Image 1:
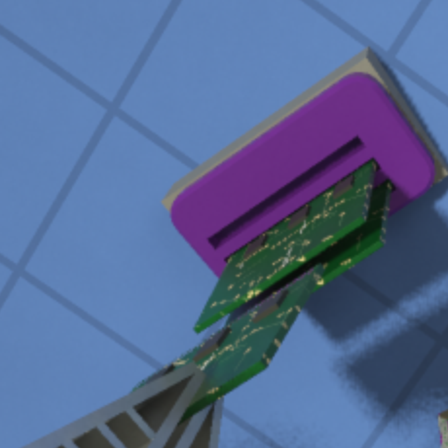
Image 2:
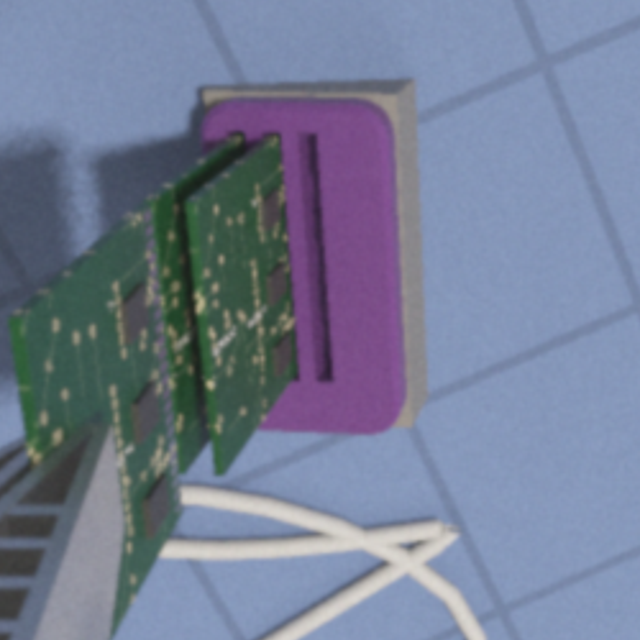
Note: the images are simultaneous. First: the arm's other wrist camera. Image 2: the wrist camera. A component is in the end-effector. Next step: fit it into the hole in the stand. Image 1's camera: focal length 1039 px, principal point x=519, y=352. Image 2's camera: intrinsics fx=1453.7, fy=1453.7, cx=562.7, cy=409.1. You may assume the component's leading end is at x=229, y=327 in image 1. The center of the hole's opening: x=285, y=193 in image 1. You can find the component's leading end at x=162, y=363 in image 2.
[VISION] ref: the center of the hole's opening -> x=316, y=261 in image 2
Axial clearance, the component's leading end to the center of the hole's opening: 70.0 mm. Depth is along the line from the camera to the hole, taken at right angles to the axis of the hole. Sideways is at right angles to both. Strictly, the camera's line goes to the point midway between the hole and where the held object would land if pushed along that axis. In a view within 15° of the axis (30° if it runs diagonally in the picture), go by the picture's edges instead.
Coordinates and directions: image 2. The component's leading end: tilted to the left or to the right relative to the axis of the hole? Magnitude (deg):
left, 5°
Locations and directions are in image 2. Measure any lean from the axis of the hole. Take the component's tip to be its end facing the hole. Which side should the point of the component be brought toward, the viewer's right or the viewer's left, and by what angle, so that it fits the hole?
The viewer's right, 5°
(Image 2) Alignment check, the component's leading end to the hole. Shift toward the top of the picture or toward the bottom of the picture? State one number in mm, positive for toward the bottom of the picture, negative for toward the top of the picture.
6
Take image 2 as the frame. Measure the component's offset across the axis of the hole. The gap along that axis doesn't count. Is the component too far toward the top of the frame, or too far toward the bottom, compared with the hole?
Too far toward the top
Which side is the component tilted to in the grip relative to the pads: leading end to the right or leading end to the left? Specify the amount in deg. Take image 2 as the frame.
0°
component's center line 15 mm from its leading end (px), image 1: x=209, y=354
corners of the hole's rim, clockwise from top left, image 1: x=206, y=239, x=357, y=135, x=366, y=146, x=215, y=250
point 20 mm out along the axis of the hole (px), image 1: x=274, y=217
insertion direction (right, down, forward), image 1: [-0.07, -0.43, 0.90]
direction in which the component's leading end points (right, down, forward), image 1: [0.00, -0.37, 0.93]
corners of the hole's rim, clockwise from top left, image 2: x=297, y=132, x=316, y=132, x=333, y=382, x=315, y=381
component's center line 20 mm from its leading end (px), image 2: x=123, y=415
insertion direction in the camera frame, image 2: [0.09, -0.39, 0.92]
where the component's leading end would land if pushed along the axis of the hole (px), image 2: x=291, y=229
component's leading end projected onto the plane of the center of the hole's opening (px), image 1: x=277, y=220
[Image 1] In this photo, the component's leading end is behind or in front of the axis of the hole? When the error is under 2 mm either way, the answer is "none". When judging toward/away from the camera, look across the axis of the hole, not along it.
behind
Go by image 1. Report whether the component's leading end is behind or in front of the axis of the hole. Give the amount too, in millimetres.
behind, 8 mm
